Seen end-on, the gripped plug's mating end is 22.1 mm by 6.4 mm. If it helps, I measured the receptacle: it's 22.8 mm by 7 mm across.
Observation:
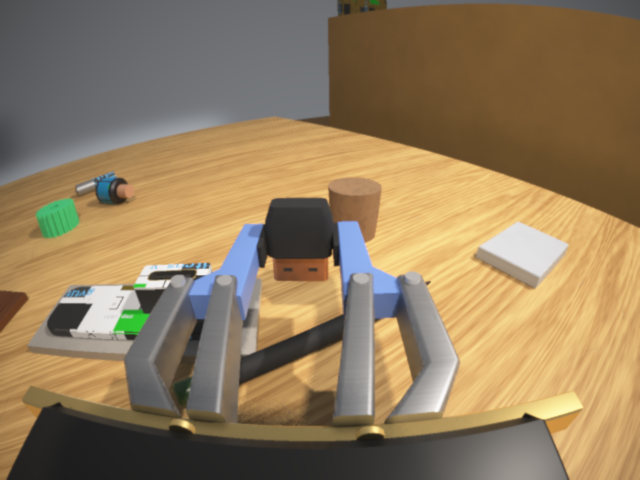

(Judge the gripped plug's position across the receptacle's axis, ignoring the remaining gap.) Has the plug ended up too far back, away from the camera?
No
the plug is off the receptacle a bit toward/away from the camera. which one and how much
toward, 20.1 mm
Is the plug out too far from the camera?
No
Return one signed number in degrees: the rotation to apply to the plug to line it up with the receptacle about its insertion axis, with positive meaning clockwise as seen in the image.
-5
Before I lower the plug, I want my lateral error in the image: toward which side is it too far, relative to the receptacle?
The right.
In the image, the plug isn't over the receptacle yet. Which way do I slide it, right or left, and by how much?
Left, 54.5 mm
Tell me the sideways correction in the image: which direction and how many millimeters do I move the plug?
Left, 54.5 mm
